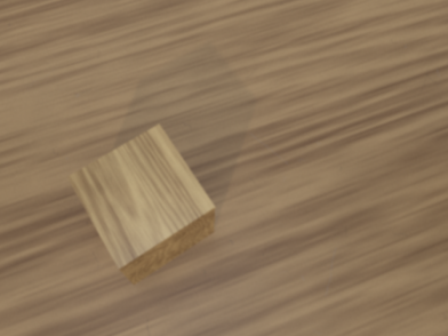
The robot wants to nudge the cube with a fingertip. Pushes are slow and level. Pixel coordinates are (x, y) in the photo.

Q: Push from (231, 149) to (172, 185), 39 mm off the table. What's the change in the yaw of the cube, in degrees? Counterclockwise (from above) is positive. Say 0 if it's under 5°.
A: 0
